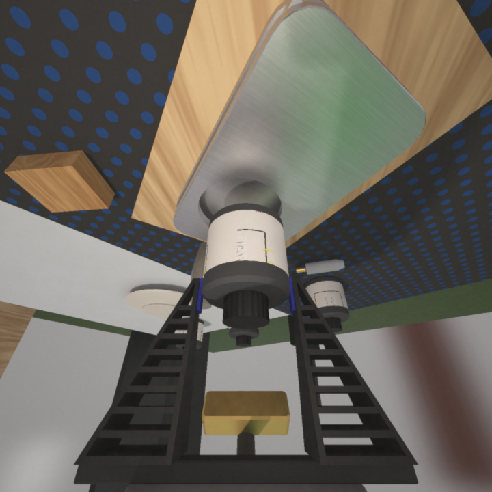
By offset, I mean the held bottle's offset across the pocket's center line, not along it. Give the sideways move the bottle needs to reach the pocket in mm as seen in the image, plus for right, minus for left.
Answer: -3.8 mm
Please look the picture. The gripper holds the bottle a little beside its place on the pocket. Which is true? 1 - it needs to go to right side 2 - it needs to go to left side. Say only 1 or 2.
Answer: 2
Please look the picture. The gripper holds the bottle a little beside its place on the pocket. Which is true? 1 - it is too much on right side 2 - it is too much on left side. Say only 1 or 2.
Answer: 1
